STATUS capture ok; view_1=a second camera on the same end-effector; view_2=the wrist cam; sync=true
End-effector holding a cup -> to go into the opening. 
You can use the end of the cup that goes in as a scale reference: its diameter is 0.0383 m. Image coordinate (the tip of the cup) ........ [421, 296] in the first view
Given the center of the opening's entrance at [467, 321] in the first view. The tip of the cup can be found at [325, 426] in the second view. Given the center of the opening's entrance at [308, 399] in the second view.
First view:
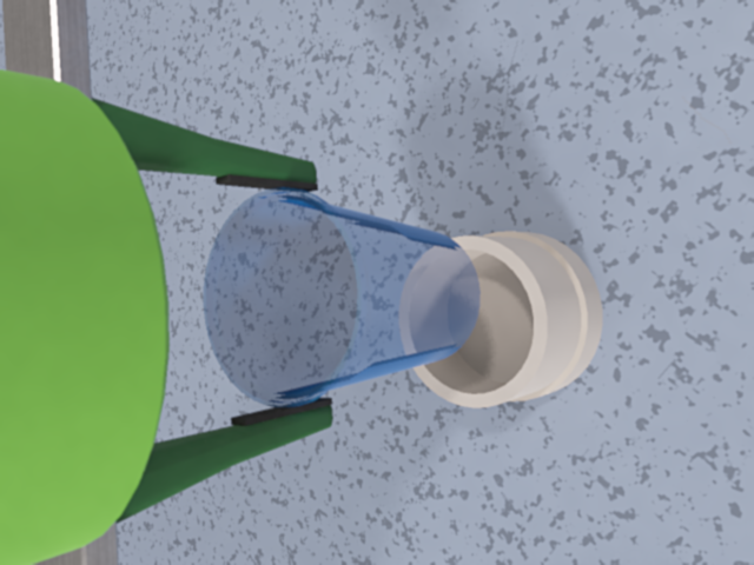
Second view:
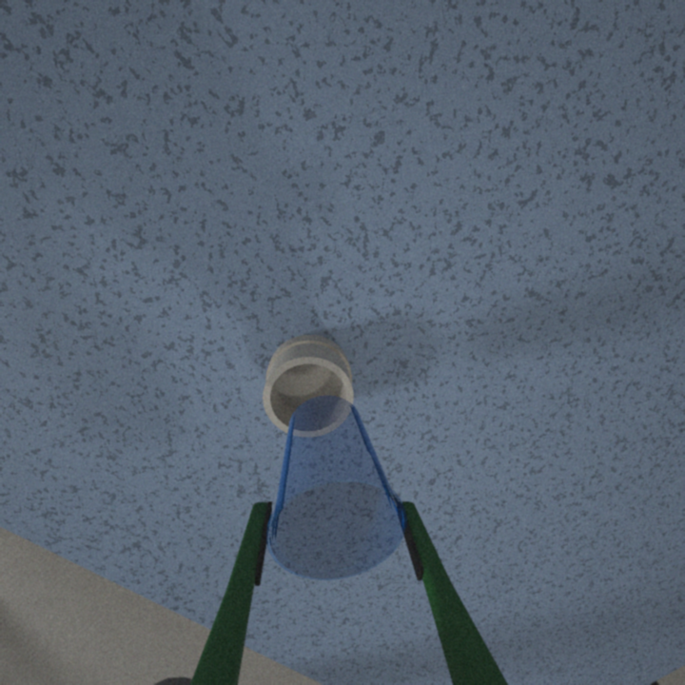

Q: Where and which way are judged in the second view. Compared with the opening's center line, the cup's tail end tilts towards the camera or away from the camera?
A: away
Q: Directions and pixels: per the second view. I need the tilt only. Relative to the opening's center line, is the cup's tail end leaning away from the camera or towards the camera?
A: away
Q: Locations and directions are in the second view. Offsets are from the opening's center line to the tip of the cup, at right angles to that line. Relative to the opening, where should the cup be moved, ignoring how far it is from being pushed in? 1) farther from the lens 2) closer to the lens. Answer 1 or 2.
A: 2
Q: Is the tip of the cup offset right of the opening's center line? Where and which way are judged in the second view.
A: yes
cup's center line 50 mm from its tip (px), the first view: [303, 296]
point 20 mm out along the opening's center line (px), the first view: [431, 327]
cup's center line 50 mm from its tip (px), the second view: [335, 509]
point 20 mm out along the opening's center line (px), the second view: [308, 417]
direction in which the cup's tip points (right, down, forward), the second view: [-0.13, -0.36, 0.93]
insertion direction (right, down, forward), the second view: [-0.09, -0.31, 0.95]
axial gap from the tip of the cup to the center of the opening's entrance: 26 mm
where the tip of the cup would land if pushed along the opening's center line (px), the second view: [324, 401]
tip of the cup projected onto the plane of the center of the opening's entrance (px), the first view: [469, 292]
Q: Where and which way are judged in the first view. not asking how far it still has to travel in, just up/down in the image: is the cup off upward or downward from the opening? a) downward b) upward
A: b
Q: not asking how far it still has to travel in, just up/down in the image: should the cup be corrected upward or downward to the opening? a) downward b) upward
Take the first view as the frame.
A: a
